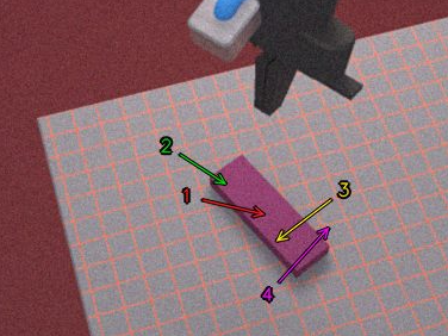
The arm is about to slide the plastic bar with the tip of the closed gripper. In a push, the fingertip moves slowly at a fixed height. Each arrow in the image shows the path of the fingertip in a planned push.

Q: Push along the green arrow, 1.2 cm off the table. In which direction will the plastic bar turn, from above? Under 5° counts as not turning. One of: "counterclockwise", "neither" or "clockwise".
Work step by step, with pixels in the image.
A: The push goes from [180, 154] to [225, 183].
In the image, it goes mostly right.
The center of mass is at [268, 214].
The push's line passes through the center of mass.
Pushing right, through the center of mass, slides it with almost no turn.
Answer: neither
